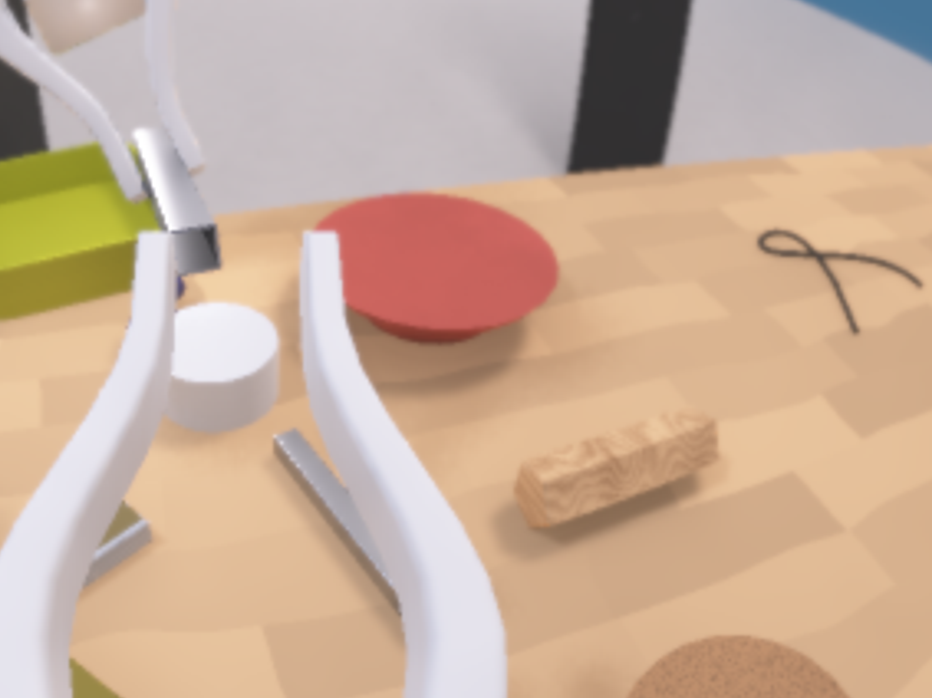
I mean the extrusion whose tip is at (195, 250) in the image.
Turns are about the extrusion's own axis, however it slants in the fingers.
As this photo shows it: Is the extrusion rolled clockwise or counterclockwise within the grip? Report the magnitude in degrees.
clockwise, 16.5°
